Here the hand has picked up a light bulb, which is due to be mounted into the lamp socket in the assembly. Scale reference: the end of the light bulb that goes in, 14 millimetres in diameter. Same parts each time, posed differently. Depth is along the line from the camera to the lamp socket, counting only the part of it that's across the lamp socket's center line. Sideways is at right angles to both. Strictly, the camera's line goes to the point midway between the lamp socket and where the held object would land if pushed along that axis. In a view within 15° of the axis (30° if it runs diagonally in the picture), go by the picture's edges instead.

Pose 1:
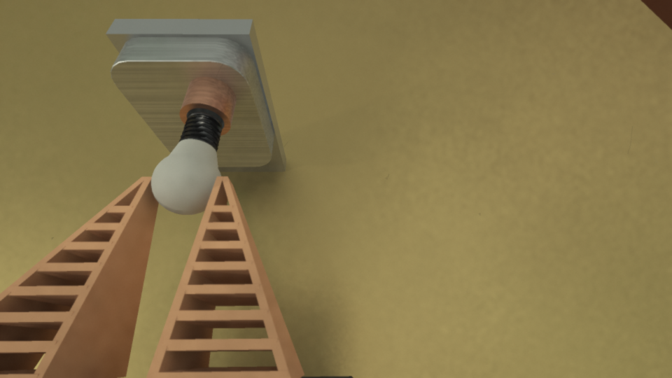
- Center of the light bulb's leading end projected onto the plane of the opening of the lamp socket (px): (205, 120)
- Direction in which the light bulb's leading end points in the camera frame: [-0.01, -0.87, 0.49]

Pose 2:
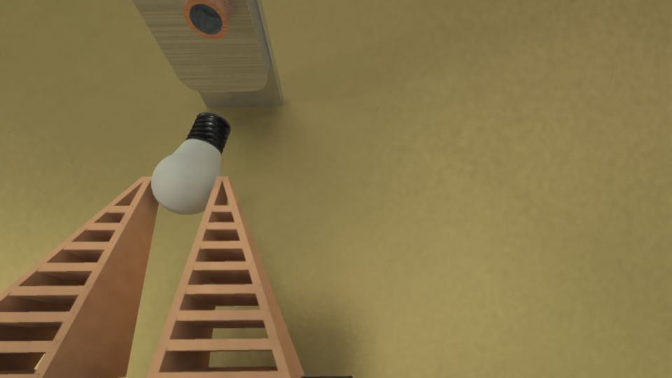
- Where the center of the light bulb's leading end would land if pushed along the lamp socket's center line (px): (235, 41)
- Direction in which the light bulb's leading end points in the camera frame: [0.12, -0.86, 0.49]
